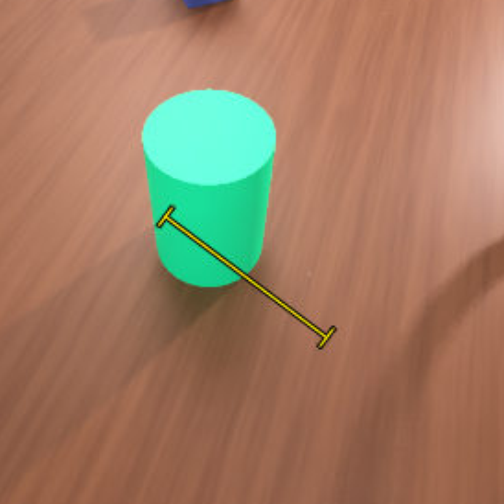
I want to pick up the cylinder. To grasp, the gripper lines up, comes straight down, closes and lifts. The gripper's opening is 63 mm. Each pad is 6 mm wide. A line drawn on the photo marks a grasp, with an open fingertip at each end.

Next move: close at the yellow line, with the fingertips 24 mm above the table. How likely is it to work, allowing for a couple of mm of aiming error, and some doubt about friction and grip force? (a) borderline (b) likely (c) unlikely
c
